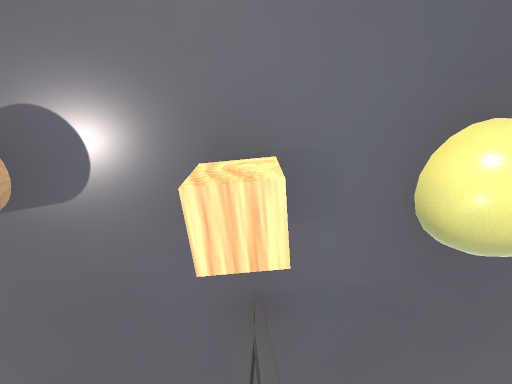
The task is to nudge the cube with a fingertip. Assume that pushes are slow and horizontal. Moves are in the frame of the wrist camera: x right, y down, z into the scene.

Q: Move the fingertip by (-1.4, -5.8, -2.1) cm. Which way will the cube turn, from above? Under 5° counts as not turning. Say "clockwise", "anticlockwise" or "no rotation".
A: clockwise

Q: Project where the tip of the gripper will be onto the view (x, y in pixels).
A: (223, 210)

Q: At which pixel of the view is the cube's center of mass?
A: (240, 210)

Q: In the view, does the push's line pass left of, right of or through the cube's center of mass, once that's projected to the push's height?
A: Left of it
